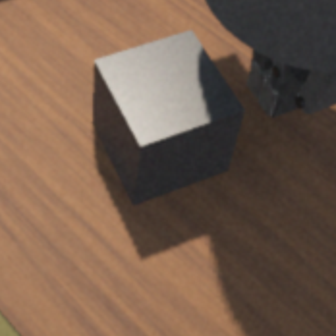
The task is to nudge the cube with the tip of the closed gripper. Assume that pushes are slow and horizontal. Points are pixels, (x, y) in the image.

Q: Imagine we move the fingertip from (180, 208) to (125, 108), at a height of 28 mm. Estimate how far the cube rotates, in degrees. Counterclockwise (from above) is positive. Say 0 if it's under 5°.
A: -37
